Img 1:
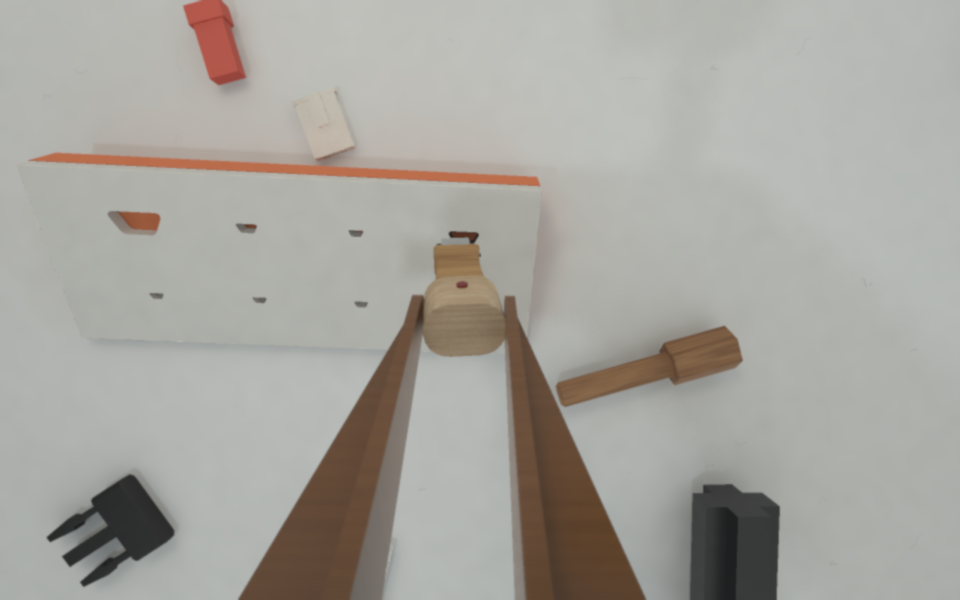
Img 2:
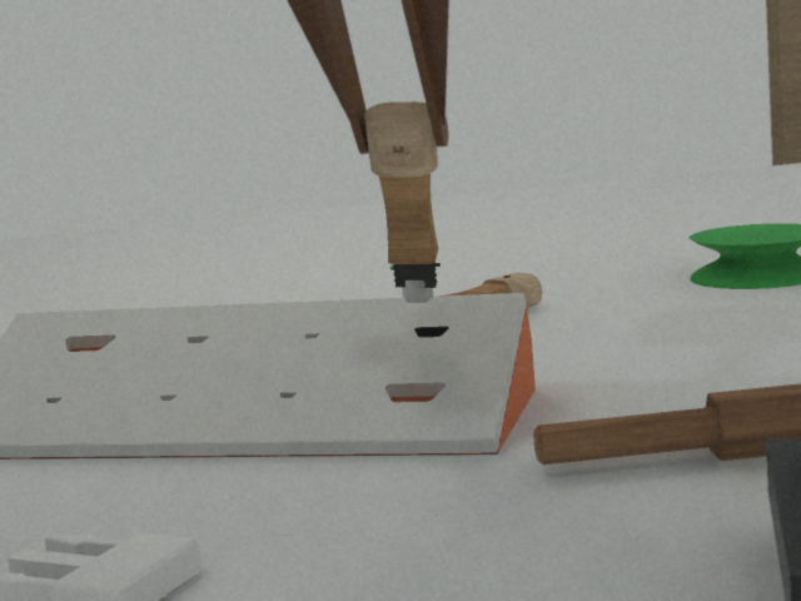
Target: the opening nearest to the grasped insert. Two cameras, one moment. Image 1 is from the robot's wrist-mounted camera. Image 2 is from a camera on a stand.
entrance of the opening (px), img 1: (463, 238)
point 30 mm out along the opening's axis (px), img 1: (460, 267)
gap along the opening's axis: 12.4 mm

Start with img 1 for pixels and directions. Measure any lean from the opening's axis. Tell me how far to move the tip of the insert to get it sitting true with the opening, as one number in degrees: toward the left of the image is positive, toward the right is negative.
-5°

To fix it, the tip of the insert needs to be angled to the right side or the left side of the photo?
It needs to be angled to the right side.

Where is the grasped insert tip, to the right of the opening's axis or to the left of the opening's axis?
left

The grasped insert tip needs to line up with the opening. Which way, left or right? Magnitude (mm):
right, 3.3 mm

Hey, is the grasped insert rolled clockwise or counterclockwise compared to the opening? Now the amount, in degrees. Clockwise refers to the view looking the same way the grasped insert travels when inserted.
counterclockwise, 3°

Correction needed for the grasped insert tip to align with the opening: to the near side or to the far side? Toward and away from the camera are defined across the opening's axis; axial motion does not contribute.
far side
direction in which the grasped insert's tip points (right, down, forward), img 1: [-0.10, -0.43, 0.90]
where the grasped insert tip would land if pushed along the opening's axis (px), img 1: (456, 232)
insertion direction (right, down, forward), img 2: [0.18, 0.81, 0.56]
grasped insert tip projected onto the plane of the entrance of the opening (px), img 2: (423, 327)
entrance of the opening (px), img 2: (430, 331)
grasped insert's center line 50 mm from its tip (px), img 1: (461, 295)
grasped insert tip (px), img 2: (417, 299)
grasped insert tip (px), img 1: (454, 243)

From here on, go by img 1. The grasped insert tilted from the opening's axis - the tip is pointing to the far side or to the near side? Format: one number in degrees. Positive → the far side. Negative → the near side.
+3

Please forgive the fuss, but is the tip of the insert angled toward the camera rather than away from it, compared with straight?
No
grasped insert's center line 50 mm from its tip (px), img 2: (405, 174)
